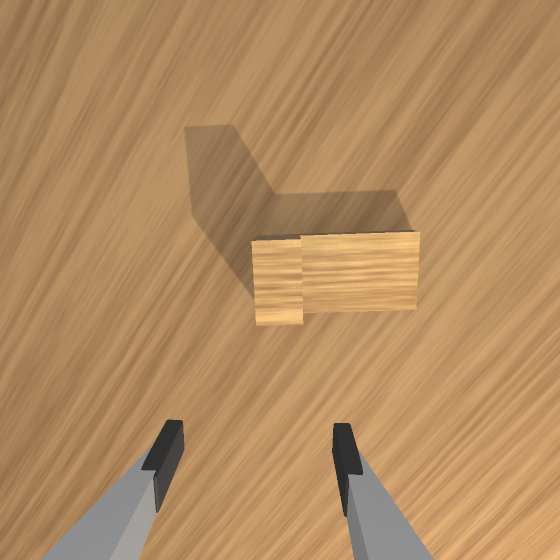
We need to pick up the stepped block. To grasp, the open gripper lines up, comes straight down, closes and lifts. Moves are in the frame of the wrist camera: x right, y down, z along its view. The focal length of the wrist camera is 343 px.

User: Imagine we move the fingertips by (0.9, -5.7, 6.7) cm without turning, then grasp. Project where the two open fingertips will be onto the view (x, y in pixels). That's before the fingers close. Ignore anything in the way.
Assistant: (230, 291) and (331, 292)

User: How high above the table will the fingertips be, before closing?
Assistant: 4.2 cm

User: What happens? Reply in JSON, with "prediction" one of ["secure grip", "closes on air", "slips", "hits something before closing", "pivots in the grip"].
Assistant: {"prediction": "closes on air"}

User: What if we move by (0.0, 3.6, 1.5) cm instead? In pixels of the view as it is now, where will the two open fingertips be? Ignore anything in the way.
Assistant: (193, 498) and (327, 501)

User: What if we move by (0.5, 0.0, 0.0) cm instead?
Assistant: (195, 434) and (344, 437)
